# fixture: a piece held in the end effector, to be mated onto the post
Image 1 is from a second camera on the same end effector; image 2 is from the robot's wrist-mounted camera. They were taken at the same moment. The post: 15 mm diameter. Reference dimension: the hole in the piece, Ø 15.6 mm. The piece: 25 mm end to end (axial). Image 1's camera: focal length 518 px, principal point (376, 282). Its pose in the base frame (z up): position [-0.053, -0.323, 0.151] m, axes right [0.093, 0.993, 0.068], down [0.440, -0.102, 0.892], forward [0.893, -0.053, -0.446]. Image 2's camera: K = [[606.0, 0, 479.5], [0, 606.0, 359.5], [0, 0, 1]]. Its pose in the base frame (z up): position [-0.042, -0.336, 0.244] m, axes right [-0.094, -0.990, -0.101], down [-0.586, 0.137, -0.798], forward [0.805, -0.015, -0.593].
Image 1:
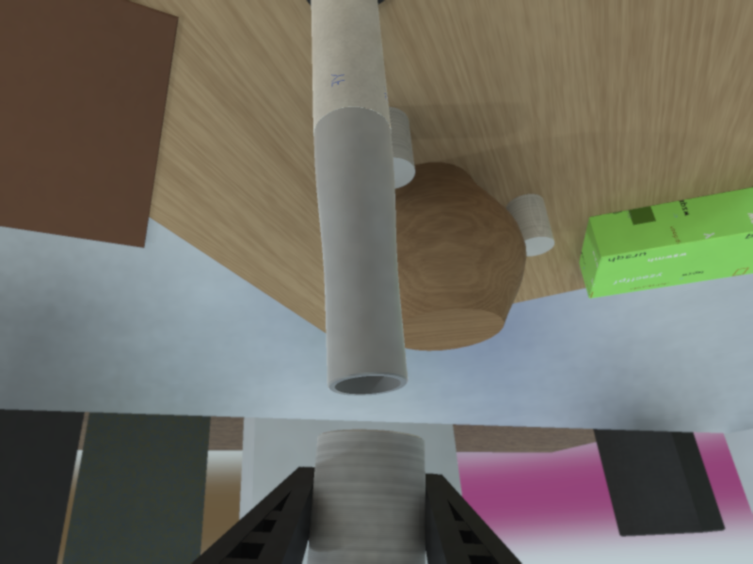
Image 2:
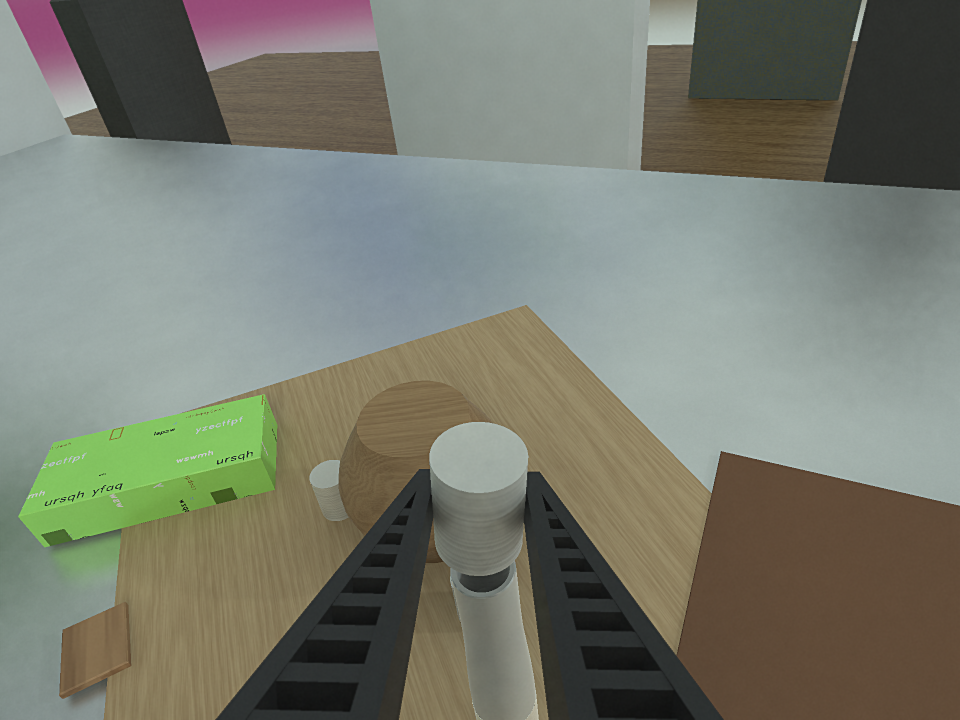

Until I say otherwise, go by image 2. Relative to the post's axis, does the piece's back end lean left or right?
right
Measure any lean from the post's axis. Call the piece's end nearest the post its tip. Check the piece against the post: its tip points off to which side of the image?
Left
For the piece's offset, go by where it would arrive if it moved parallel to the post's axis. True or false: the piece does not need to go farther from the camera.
True
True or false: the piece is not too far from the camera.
False
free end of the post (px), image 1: (367, 385)
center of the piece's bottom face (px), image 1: (371, 439)
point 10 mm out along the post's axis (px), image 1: (371, 441)
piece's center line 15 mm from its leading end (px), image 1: (367, 532)
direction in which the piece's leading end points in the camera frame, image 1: [0.04, -0.90, 0.44]
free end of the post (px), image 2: (482, 568)
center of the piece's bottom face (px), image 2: (478, 538)
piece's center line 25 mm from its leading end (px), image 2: (478, 456)
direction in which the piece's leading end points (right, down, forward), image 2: [0.00, 0.81, 0.59]
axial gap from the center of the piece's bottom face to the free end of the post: 9.4 mm
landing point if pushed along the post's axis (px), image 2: (482, 564)
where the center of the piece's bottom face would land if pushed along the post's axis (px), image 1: (368, 386)
